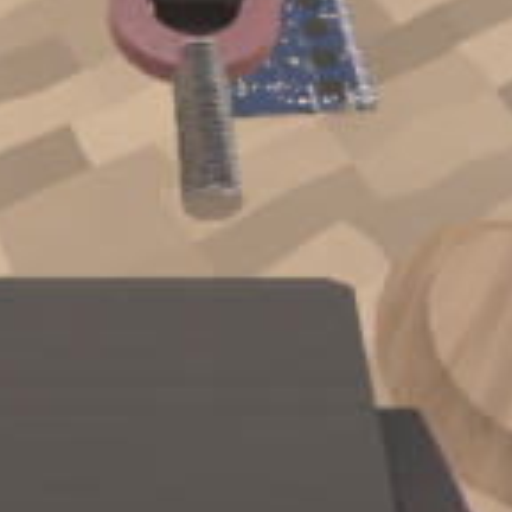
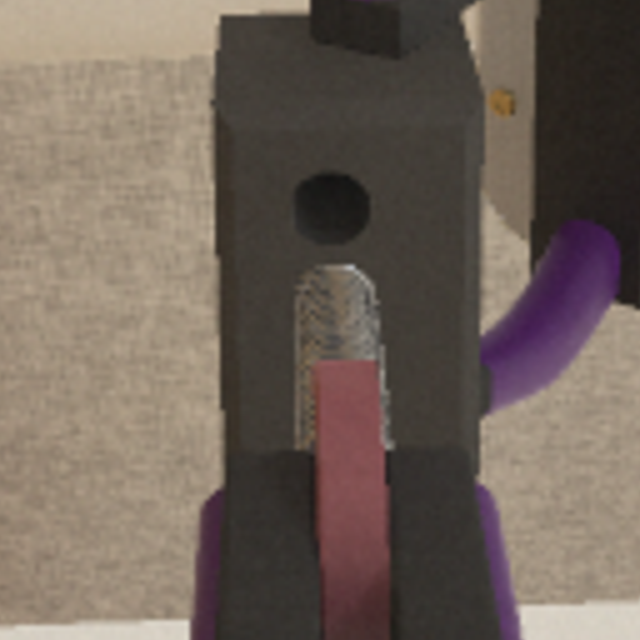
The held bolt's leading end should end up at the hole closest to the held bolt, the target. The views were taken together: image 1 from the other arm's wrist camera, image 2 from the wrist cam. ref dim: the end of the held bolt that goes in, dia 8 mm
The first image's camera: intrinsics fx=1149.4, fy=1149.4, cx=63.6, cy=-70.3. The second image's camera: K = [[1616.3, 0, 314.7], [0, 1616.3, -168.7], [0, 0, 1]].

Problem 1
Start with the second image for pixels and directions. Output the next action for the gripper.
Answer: It's lined up and straight, so slide it straight in.
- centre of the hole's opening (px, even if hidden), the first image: (226, 337)
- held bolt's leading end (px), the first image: (212, 206)
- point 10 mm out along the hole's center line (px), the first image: (218, 259)
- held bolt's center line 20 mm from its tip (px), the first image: (200, 80)
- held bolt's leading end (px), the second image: (335, 298)
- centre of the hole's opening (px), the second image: (330, 209)
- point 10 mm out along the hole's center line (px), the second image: (332, 258)
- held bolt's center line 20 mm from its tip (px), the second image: (342, 428)
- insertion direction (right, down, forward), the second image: [-0.02, -0.27, 0.96]
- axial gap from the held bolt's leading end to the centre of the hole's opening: 17.4 mm
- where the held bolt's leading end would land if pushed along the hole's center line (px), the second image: (330, 209)
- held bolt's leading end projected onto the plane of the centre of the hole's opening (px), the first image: (226, 337)
